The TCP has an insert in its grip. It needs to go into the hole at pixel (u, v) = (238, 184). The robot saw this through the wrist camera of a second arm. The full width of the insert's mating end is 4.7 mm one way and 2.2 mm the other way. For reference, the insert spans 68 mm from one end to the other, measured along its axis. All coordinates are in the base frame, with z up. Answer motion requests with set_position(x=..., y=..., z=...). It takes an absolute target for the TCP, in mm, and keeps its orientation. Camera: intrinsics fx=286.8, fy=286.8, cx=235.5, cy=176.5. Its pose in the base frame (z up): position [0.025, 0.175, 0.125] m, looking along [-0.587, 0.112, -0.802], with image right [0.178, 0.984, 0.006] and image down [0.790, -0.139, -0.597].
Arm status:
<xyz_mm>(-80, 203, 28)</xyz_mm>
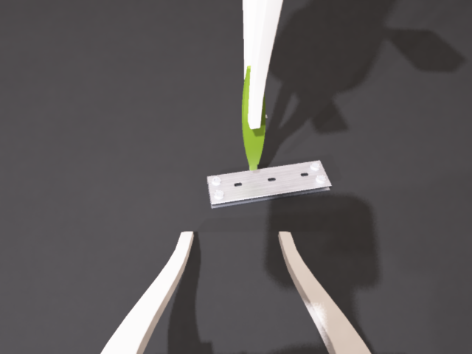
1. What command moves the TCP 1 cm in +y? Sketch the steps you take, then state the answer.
Now at (-80, 203, 28)
Move by (0, 10, 0)
x: -80 + 0 = -80
y: 203 + 10 = 213
z: 28 + 0 = 28
Final answer: set_position(x=-80, y=213, z=28)
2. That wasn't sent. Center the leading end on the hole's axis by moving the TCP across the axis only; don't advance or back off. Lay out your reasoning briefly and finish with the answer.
Now at (-80, 203, 28)
Move by (3, -10, 0)
x: -80 + 3 = -77
y: 203 - 10 = 193
z: 28 + 0 = 28
Final answer: set_position(x=-77, y=193, z=28)
